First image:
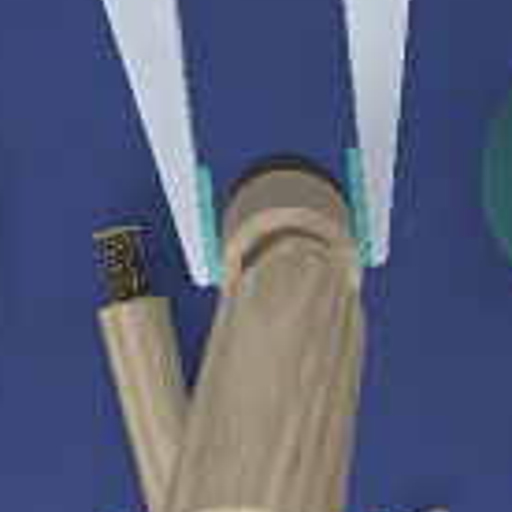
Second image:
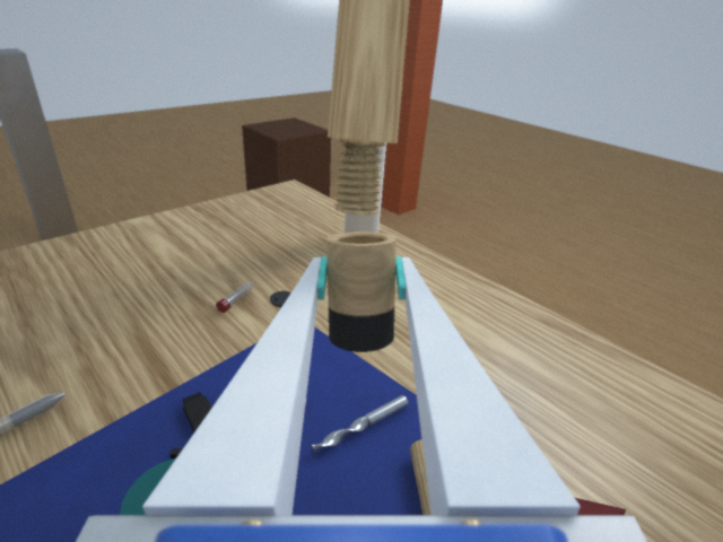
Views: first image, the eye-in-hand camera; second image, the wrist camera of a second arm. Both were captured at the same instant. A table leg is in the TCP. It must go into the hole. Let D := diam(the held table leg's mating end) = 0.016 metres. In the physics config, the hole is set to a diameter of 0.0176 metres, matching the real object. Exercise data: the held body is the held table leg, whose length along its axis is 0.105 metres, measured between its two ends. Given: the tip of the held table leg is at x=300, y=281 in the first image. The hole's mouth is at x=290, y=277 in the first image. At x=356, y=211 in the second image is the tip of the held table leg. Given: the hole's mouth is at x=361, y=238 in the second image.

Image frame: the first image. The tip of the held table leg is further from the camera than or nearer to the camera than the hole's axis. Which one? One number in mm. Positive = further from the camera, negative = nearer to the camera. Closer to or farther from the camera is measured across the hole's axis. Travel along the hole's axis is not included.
-2.5
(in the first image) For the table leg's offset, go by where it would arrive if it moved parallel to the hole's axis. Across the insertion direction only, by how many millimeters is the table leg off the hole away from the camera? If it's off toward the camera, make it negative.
-2.5 mm
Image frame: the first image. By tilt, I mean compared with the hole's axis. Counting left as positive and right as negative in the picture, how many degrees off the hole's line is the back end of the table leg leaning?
5°
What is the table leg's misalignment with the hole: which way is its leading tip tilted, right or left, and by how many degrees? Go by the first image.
Right, 5 degrees
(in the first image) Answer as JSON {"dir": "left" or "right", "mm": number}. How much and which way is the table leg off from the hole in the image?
{"dir": "right", "mm": 1.7}
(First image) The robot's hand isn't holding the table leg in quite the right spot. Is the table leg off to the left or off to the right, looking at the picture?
It's off to the right.
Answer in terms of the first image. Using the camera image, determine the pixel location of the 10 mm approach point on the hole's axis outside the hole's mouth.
x=291, y=296
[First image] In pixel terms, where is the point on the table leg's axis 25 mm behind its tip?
x=289, y=332
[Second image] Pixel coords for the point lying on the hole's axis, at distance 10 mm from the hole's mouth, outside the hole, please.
x=361, y=210
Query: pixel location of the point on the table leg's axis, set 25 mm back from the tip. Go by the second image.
x=362, y=136
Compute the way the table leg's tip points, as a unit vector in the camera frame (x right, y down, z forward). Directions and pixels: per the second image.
[-0.09, 0.96, 0.28]
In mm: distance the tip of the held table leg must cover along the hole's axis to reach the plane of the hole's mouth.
10.0 mm
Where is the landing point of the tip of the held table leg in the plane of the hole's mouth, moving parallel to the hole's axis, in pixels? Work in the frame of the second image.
x=356, y=239
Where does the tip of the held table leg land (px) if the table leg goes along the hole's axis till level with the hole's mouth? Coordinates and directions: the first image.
x=298, y=262
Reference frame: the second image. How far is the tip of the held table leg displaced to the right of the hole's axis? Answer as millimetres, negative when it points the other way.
-1.8
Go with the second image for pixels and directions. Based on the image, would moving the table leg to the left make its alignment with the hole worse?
Yes
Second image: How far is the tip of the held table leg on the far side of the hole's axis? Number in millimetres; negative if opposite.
-2.5
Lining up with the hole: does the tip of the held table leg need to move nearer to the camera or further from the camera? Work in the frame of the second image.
Further
